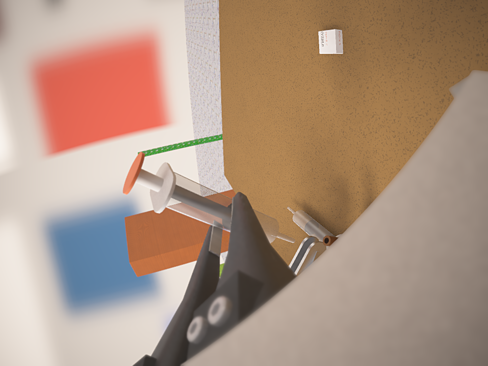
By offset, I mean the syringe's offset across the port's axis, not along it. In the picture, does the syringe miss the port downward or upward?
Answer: It misses downward in the picture.

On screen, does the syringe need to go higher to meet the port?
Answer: Yes

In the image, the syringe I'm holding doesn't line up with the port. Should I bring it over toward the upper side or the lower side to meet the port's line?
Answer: upper

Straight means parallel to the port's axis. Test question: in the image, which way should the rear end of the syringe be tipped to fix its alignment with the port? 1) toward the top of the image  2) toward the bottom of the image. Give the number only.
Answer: 2

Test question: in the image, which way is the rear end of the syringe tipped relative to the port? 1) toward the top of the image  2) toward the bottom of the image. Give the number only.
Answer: 1

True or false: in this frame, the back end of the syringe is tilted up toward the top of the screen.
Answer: True

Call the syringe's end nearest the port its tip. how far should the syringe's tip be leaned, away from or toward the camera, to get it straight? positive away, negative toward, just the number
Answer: -7°

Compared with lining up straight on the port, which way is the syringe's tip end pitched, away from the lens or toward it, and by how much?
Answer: Away from the lens, 7°

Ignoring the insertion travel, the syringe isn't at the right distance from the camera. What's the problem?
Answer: It's too far from the camera.

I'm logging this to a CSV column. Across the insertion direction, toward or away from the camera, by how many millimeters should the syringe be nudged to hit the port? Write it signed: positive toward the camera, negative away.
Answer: 8.7
